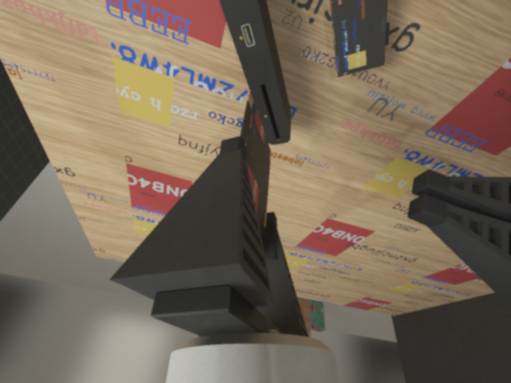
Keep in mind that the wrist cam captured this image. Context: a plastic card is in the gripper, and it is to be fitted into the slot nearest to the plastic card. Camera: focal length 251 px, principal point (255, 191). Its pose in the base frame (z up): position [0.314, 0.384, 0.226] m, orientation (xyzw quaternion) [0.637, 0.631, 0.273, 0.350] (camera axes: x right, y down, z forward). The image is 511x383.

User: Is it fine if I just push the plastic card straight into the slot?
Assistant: No. Shift the plastic card 7 mm to the right and 21 mm away from the viewer. Then push it straight in.

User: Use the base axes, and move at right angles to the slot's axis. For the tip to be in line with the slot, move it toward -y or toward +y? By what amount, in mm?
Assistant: 5 mm +y

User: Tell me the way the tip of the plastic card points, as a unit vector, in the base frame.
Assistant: [0.00, 0.00, -1.00]

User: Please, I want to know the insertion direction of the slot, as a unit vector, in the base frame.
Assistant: [0.00, 0.00, -1.00]

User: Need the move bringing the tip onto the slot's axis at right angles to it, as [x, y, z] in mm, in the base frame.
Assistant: [21.5, 4.6, 0.0]

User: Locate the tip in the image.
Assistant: (261, 124)

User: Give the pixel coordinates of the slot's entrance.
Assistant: (271, 114)

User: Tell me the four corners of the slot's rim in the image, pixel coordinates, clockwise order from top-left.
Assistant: (260, 85), (264, 84), (280, 139), (276, 139)

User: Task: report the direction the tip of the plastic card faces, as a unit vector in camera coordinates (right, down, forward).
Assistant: [0.09, -0.79, 0.60]

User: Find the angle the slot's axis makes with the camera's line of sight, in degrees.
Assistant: 35

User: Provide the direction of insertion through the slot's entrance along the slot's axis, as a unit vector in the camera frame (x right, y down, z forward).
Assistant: [0.09, -0.79, 0.61]

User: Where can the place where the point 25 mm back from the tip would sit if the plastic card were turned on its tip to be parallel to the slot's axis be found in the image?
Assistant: (258, 148)

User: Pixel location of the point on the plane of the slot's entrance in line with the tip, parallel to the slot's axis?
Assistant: (265, 92)
